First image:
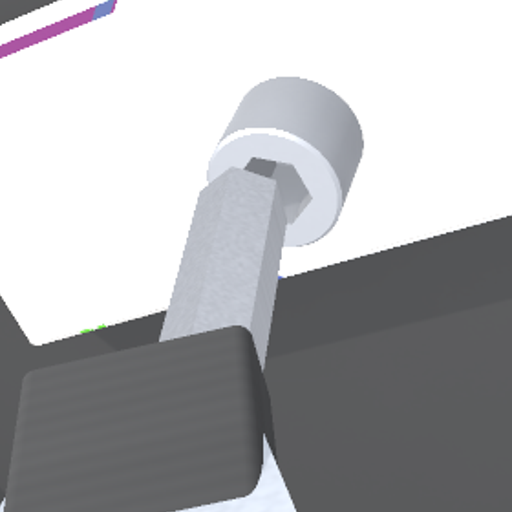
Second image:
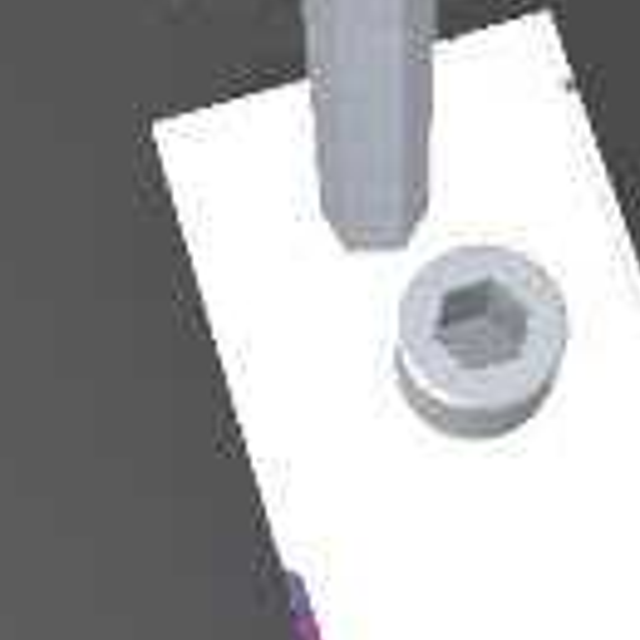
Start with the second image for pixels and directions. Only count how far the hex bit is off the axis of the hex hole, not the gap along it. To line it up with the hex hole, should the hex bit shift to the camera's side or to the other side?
the camera's side

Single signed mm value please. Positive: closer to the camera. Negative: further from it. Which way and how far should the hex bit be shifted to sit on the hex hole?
3

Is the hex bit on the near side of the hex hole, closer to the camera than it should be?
No

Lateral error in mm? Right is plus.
-9 mm

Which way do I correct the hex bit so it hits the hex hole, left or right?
right

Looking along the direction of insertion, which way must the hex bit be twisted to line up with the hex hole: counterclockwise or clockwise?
counterclockwise

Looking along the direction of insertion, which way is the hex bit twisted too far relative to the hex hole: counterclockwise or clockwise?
clockwise

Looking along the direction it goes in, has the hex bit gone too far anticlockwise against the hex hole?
No

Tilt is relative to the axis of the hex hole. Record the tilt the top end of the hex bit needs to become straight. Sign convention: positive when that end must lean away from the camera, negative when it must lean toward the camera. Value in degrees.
-10°

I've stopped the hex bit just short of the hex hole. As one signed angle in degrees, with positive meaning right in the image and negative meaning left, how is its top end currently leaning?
-2°

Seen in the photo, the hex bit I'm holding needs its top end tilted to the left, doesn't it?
No
